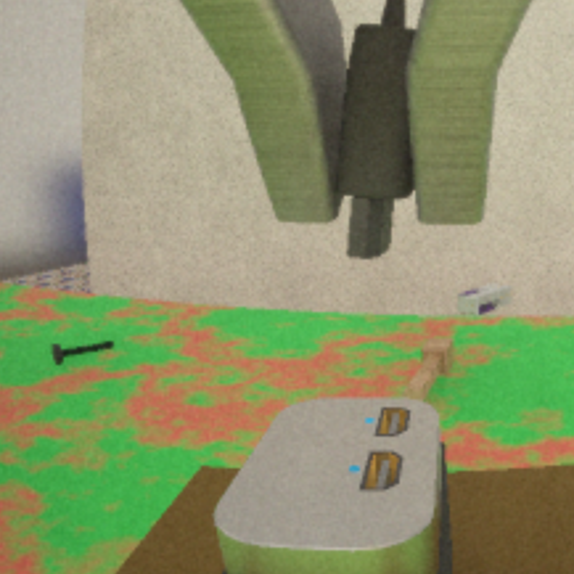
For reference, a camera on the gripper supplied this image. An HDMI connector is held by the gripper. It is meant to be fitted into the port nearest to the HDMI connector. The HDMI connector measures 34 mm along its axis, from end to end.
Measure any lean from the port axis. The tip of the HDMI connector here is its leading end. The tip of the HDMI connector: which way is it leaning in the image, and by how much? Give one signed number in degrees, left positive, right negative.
7.2°

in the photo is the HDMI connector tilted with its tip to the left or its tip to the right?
left

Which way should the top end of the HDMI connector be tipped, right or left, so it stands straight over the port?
It should be tipped left.

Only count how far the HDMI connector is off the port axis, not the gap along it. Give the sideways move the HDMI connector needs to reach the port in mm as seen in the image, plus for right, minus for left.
-0.8 mm

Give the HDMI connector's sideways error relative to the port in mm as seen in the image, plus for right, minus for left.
+0.8 mm

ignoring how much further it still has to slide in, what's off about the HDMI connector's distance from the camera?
it's too close

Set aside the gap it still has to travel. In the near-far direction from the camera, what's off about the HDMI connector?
It's too near the camera.

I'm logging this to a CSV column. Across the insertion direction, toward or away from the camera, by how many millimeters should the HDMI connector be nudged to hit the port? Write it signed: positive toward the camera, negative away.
-7.9
